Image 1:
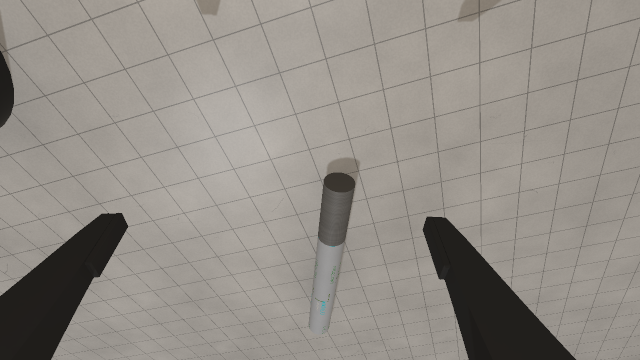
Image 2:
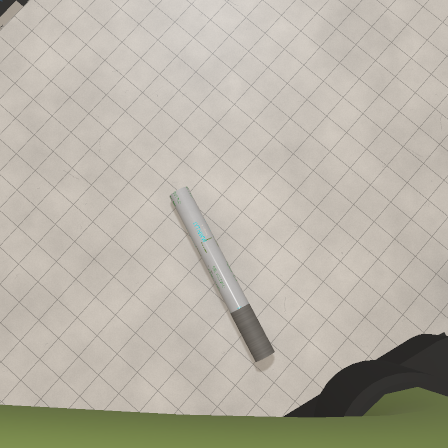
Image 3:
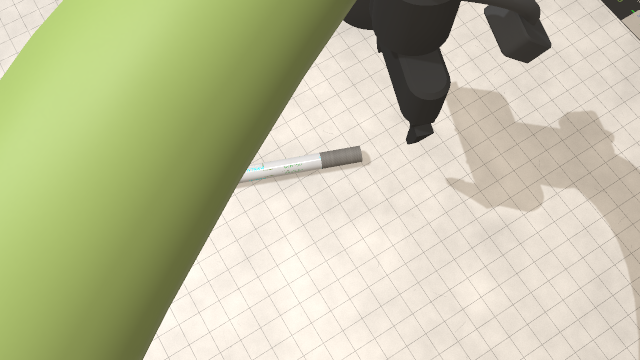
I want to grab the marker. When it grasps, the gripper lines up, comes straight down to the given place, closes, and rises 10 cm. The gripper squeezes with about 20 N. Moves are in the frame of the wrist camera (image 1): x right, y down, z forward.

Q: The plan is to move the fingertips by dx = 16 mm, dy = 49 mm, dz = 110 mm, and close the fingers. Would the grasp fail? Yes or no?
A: Yes
